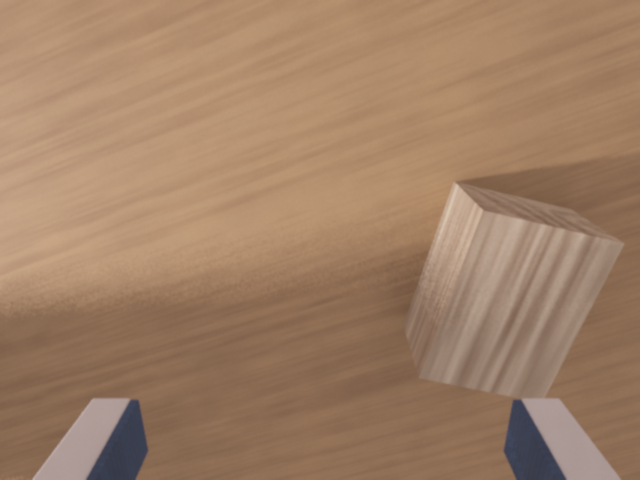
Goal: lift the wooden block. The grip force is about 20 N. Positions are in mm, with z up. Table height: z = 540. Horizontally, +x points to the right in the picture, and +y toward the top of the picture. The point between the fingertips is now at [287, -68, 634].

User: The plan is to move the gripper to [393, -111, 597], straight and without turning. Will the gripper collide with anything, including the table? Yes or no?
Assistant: No

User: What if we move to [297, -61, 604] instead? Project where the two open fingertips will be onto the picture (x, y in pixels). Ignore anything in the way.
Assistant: [205, 337] and [507, 337]

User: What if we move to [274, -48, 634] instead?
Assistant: [80, 361] and [465, 361]

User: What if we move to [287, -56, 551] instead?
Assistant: [211, 256] and [439, 255]
